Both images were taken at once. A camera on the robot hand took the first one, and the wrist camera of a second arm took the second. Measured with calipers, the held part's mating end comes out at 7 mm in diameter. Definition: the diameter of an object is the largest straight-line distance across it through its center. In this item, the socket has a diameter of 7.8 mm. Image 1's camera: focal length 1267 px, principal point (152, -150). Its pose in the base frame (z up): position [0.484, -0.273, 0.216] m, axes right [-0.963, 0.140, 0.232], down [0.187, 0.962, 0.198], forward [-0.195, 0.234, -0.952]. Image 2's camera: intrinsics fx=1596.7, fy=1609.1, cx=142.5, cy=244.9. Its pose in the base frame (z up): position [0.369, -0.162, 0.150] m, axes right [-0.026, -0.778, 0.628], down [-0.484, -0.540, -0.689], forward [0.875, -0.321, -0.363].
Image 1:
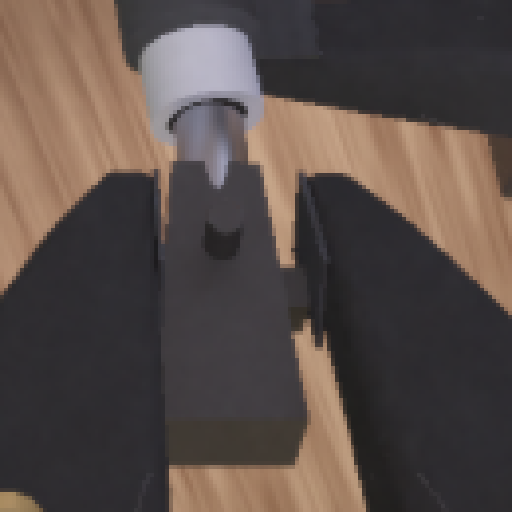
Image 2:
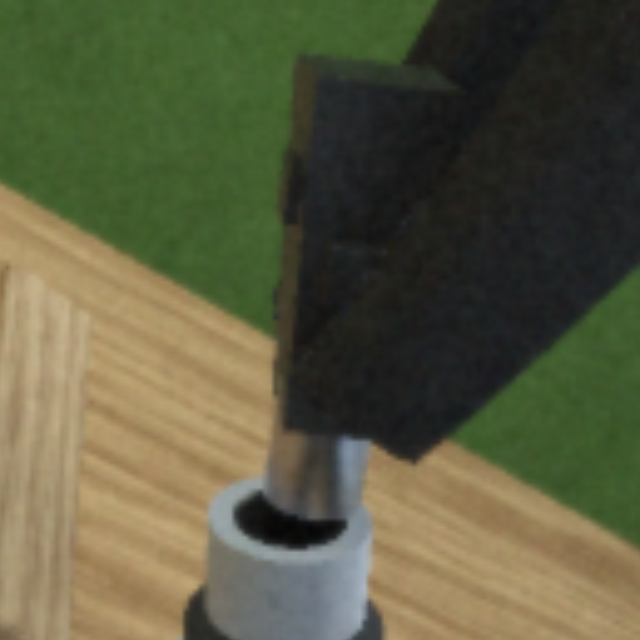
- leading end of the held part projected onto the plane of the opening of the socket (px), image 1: (207, 112)
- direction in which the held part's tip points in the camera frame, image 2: [-0.12, 0.96, 0.24]
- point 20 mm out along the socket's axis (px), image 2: (305, 256)

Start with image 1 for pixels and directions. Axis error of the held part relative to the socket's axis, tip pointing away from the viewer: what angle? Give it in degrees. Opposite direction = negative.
7.4

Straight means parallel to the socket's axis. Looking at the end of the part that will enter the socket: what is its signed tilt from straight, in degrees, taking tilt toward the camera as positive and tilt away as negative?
-7.4°
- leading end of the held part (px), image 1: (210, 123)
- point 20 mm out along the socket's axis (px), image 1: (248, 317)
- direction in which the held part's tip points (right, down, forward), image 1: [-0.02, -0.70, 0.72]

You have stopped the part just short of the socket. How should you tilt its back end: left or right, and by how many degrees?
Right, 7.2°

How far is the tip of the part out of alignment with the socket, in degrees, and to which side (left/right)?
7.2 degrees, right

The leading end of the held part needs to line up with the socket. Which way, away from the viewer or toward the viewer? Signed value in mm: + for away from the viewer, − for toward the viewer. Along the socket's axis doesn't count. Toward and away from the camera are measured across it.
1.5

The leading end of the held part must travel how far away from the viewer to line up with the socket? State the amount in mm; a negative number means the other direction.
1.5
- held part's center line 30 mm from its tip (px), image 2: (375, 81)
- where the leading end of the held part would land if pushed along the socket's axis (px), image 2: (310, 516)
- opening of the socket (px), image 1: (207, 119)
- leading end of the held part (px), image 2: (311, 500)
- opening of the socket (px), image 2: (289, 517)
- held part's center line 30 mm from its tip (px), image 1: (227, 435)

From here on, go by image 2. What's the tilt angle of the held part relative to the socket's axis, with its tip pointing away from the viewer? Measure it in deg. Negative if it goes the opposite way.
-9.1

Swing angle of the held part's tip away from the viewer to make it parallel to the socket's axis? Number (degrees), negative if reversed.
9.1
